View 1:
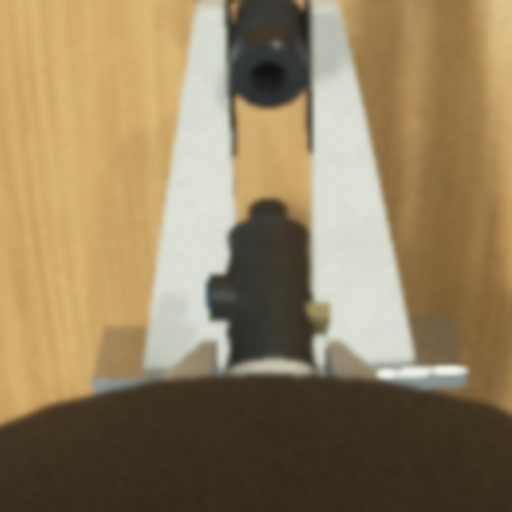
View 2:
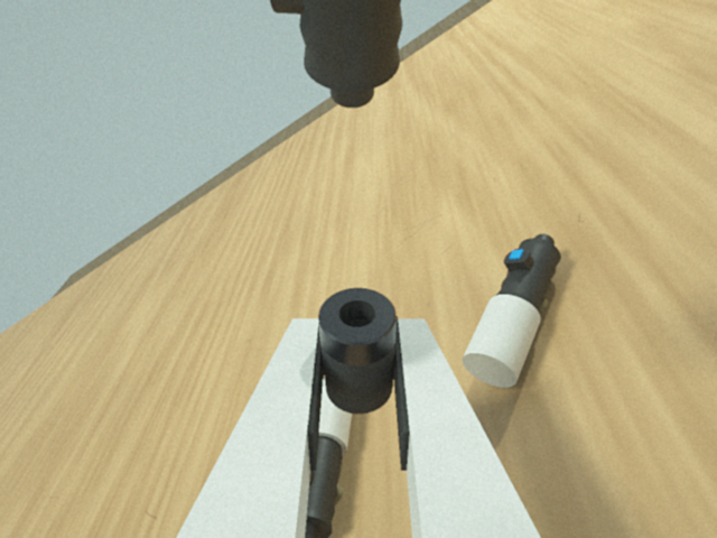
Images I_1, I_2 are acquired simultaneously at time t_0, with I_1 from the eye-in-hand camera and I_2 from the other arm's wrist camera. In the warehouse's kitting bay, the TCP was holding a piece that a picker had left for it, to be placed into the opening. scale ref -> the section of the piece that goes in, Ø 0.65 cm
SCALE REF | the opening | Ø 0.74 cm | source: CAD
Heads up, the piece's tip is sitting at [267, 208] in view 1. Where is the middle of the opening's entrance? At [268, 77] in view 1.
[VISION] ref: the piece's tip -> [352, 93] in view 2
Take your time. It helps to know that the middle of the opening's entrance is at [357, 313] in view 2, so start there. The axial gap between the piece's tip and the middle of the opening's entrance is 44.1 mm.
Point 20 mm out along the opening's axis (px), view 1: [268, 135]
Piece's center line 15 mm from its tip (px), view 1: [269, 290]
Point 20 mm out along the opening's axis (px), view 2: [355, 234]
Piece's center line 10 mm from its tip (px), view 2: [351, 31]
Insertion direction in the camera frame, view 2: [0.02, 0.74, 0.67]
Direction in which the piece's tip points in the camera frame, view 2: [0.00, 0.53, 0.85]
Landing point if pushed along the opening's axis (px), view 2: [357, 303]
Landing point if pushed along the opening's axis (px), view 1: [268, 65]

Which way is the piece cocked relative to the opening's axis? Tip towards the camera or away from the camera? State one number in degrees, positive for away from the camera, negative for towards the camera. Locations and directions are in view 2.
16

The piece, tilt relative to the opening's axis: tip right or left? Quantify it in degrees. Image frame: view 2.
0°

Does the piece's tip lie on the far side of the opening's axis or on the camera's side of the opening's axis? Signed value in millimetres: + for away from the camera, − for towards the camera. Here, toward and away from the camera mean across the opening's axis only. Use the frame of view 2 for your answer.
3

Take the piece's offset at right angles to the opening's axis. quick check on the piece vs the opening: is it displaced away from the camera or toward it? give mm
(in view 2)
away from the camera, 3 mm
